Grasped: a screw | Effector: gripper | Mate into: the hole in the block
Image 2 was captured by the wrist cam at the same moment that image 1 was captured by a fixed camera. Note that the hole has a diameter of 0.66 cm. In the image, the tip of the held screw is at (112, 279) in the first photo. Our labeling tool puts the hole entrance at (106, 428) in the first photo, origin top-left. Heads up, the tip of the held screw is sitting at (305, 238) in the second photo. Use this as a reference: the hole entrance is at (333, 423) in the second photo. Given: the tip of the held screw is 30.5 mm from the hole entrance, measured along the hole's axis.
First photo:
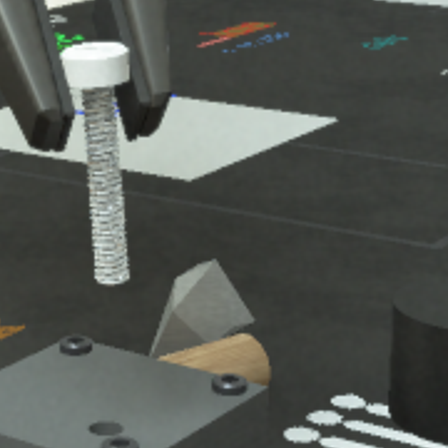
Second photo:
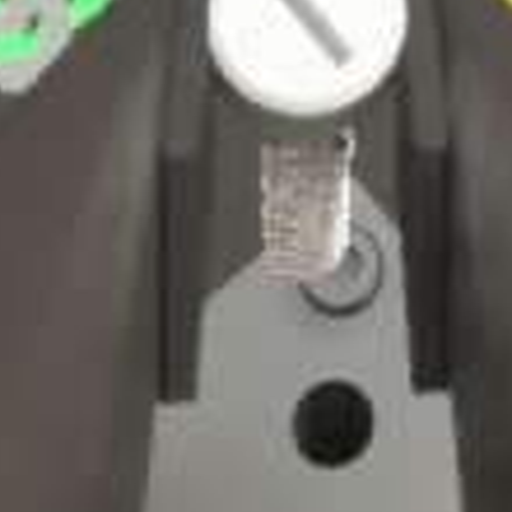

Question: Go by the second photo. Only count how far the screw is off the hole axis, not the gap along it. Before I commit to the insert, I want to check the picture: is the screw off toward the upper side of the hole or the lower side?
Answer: It's off toward the upper side in the picture.
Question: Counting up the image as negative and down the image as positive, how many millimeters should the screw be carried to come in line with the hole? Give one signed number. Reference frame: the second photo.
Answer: +5.0 mm
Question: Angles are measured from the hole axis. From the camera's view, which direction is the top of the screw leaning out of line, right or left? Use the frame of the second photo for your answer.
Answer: Right
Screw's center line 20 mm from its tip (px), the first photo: (104, 171)
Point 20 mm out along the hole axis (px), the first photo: (105, 326)
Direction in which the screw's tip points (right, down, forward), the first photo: [0.08, 0.96, 0.26]
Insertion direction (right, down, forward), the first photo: [0.01, 0.97, 0.24]
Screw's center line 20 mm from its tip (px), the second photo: (305, 141)
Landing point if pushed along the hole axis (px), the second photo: (333, 356)
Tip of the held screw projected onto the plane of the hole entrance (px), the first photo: (113, 439)
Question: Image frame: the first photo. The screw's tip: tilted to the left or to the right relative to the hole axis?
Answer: Right
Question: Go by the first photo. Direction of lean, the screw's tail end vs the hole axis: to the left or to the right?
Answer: Left
